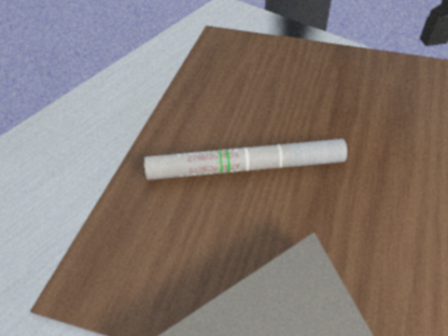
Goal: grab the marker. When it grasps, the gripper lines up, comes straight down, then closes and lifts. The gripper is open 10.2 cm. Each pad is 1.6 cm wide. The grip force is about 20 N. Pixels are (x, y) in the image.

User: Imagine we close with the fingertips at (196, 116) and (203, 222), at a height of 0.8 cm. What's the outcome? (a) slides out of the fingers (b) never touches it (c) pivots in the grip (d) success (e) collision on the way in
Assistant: d
